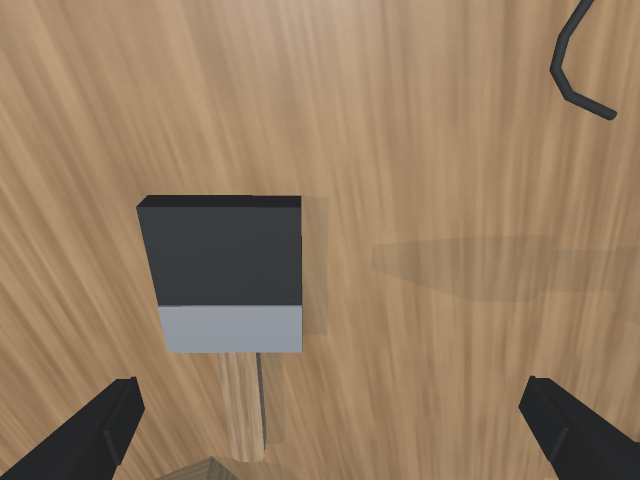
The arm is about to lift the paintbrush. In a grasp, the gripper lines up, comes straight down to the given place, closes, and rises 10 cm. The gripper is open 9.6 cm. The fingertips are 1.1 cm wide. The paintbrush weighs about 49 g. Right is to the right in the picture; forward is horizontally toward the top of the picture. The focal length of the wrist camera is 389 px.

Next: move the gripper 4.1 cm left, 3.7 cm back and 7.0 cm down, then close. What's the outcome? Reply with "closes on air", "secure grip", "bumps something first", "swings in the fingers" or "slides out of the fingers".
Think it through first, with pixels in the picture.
Open fingertips: (128, 324) and (341, 324)
Their height above the table: 0.7 cm
Way in: clear.
The fingers overlap it by 0.6 cm from their tips.
Width at the pads: 6.0 cm
Once gripped, the pads press on it head-on.
Weight: about 49 g
Center of mass: (235, 324), 0.1 cm horizontally from the middle of where it's gripped
The pads can hold that.
Answer: secure grip

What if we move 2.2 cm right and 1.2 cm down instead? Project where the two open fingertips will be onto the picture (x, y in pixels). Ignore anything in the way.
(236, 356) and (578, 355)

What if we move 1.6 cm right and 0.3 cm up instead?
(202, 401) and (591, 399)
